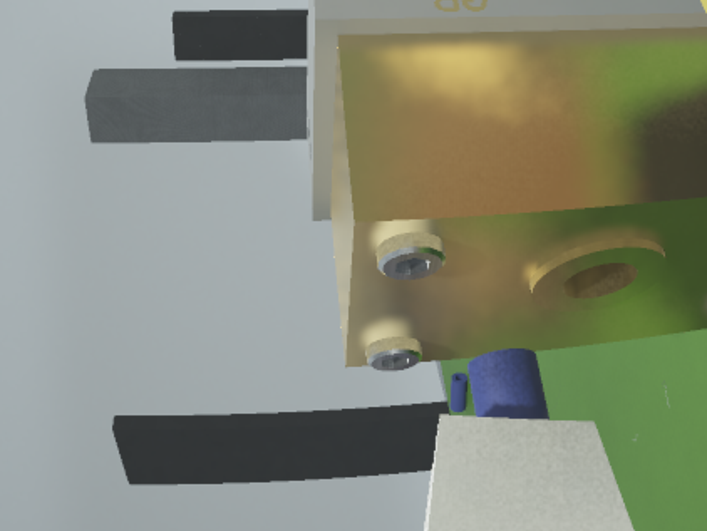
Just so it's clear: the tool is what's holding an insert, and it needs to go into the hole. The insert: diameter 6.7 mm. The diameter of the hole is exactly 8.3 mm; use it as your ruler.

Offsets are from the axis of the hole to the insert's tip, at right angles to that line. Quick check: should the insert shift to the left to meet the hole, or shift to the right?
It should shift to the right.
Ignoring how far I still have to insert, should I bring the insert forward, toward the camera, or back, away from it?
I should bring it back.
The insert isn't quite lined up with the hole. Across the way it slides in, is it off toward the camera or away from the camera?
toward
